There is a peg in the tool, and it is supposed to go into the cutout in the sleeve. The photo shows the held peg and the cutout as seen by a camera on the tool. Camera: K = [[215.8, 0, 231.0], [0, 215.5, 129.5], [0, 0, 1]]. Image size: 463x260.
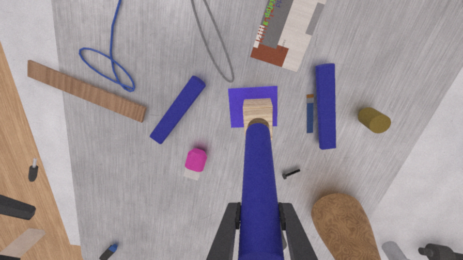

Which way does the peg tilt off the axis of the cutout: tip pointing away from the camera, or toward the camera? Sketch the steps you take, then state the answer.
If it were straight, the peg would be seen about 23° from end-on
It's seen about 33° from end-on
Its tail end leans 33 - 23 = 10° away from the camera, so its tip points toward the camera
Final answer: Toward

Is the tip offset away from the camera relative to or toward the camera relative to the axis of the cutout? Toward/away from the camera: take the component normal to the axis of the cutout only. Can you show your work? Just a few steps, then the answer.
Tip at (257, 133), cutout at (258, 128)
Gap along the axis ≈ 37.7 mm
Pushed straight in, it lands at (257, 117)
Its miss has a component of 11.2 px toward the camera
Scale that way ≈ 0.99 px/mm
Offset = 11.2 / 0.99 = 11.3 mm
Final answer: Toward

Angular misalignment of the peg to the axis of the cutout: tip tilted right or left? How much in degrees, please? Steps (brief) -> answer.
Tip at (257, 133)
50 mm back along its center line: (258, 179)
If it were straight, that would be at (259, 168)
The difference has a component of 0.9 px left
At about 1.76 px/mm, that's 0.9 / 1.76 = 0.5 mm
Its tail end leans asin(0.5 / 50) = 1° that way, so its tip points right
Final answer: Right, 1 degree
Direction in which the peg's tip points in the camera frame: [0.09, -0.53, 0.84]
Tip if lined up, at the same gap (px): (259, 146)
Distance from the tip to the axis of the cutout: 11.3 mm
